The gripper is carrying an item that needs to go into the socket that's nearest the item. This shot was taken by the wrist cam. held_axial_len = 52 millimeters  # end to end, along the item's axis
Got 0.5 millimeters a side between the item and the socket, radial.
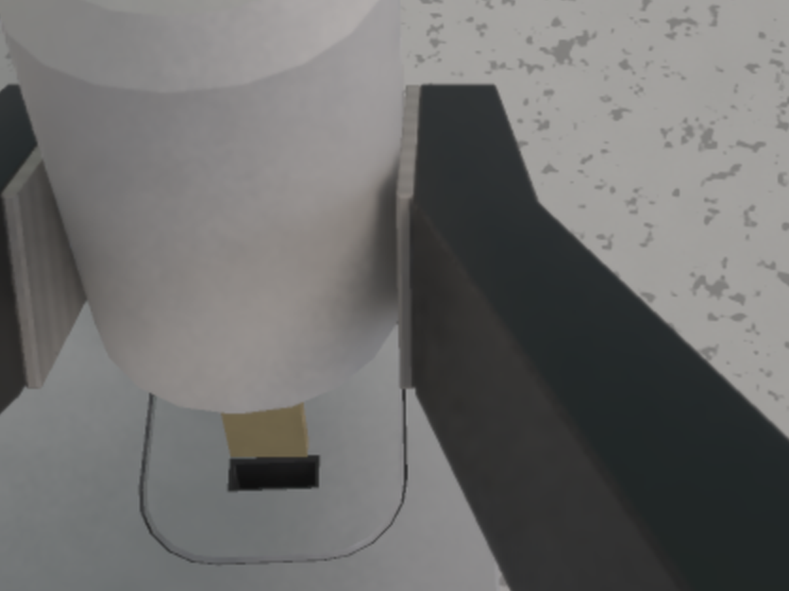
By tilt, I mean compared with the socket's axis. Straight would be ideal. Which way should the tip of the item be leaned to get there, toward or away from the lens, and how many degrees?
Away from the lens, 2°
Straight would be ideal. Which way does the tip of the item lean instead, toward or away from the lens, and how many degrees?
Toward the lens, 2°
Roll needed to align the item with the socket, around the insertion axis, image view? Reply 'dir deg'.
ccw 2
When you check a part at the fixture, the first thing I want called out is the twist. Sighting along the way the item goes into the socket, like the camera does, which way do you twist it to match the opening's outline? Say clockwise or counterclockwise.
counterclockwise
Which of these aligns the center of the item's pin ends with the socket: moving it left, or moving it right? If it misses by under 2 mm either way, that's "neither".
neither
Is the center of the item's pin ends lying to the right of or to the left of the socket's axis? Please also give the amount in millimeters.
0.4 mm right
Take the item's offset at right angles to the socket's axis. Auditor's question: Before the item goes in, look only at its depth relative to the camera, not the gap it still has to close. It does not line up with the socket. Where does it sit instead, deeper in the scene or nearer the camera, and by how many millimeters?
Nearer the camera, 3.2 mm
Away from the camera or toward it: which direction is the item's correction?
Away from the camera.
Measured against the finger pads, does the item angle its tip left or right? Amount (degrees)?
0°
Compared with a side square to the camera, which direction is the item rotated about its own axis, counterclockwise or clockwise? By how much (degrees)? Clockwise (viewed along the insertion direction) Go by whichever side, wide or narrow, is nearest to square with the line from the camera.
13° clockwise
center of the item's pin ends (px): (276, 385)
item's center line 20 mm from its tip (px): (252, 237)
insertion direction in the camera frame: [0.00, 0.65, 0.76]
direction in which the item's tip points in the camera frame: [0.00, 0.68, 0.73]
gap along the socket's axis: 9.3 mm
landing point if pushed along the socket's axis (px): (286, 439)
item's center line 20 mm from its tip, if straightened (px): (251, 245)
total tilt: 2°
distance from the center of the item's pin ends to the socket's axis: 3.2 mm
